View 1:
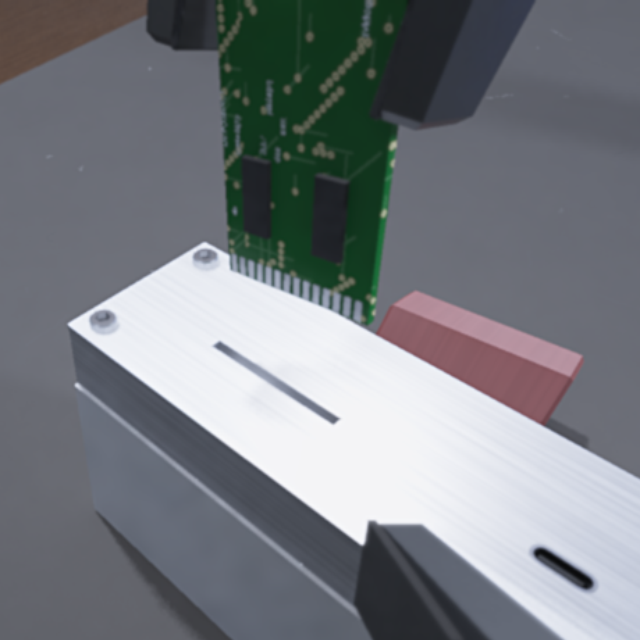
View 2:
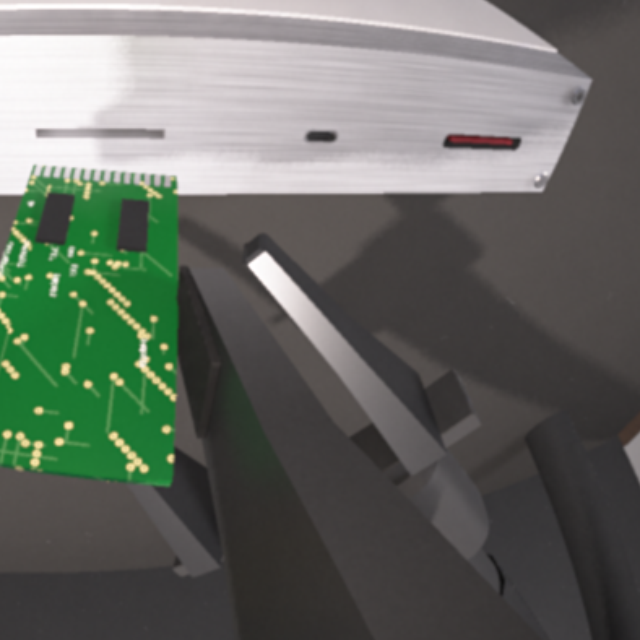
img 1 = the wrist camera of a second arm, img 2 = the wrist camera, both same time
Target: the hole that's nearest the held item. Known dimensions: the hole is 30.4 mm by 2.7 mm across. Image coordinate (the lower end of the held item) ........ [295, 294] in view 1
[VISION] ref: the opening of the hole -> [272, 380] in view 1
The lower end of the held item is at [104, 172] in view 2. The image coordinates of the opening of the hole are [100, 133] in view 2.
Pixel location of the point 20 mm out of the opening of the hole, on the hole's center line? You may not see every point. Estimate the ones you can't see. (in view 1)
[286, 298]
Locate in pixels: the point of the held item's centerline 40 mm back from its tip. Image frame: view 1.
[303, 38]
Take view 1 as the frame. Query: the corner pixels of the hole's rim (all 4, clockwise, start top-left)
[210, 345], [219, 339], [342, 418], [333, 426]
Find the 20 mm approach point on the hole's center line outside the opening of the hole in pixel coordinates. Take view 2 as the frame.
[104, 185]
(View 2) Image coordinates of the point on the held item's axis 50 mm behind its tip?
[70, 385]
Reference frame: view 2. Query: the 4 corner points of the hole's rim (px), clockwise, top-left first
[35, 128], [165, 128], [164, 138], [35, 138]
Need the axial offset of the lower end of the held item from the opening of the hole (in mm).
19 mm
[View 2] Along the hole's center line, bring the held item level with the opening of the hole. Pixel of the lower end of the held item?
[100, 123]
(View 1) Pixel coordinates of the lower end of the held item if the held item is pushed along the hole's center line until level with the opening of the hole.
[281, 373]
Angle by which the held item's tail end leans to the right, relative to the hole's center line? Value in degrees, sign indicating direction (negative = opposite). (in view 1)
-7
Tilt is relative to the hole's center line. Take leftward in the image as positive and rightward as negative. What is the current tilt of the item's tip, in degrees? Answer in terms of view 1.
-7°
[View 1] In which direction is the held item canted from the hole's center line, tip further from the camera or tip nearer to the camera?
nearer
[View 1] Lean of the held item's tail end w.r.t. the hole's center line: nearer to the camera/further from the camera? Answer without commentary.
further
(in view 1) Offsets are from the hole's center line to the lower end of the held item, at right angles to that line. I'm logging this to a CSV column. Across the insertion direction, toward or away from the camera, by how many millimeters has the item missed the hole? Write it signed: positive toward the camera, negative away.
-2
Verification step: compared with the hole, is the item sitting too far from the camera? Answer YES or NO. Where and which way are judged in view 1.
YES
